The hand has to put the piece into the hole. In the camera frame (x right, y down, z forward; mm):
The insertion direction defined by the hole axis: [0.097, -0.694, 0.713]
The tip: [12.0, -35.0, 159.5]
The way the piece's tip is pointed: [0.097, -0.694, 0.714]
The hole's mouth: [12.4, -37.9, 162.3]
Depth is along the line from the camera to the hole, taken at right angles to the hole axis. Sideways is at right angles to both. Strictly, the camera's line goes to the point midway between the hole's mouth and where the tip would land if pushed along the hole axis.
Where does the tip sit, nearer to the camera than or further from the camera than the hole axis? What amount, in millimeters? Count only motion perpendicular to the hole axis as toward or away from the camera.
Further, 0.1 mm
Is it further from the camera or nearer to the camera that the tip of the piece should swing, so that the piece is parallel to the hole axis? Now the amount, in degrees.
0°
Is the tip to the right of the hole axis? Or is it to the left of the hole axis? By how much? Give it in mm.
0.0 mm
